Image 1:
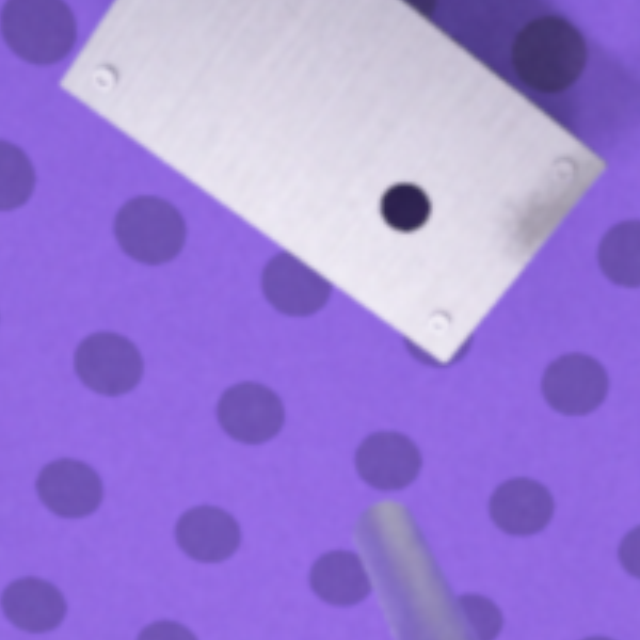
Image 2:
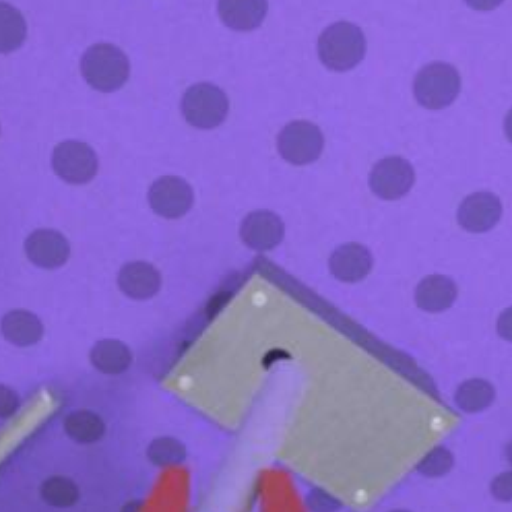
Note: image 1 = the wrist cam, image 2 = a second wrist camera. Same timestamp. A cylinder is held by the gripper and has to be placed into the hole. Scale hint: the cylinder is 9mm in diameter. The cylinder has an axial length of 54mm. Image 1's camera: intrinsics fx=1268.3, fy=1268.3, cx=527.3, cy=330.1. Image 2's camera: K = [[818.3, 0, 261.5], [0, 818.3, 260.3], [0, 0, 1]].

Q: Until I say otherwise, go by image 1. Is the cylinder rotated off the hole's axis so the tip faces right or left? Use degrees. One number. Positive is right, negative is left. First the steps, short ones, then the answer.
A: Tip at [383, 526]
20 mm back along its center line: [417, 600]
If it were straight, that would be at [369, 603]
The difference has a component of 46.6 px right
At about 8.0 px/mm, that's 46.6 / 8.0 = 5.8 mm
Its back end leans asin(5.8 / 20) = 17° that way, so its tip points left
=> -17
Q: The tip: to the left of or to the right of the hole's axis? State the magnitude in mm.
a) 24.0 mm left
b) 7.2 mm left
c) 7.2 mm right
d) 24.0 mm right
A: c
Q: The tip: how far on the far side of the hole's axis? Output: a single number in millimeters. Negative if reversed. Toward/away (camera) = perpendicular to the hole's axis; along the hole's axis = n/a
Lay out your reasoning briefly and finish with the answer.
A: Image 1: tip at [383, 526], hole at [405, 207]
Image 2: tip at [288, 374], hole at [277, 361]
Let g be the gap along the axis, d the offset away from image 1's camera, and s the offset to the right in image 1
s ≈ 7.2 mm
In image 1 it looks 43.5 mm out along the axis: 0.25 g + 0.97 d - 0.06 s = 43.5
In image 2 it looks 3.0 mm out along the axis: 0.52 g - 0.82 d - 0.26 s = 3.0
Solving: g = 57.4 mm, d = 30.5 mm
=> 30.5
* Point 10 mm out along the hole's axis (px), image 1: [401, 221]
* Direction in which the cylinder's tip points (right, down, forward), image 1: [-0.32, -0.32, 0.89]
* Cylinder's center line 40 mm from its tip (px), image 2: [231, 491]
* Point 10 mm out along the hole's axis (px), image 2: [278, 380]
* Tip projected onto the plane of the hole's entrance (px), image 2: [278, 264]
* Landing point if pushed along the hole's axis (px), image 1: [409, 376]
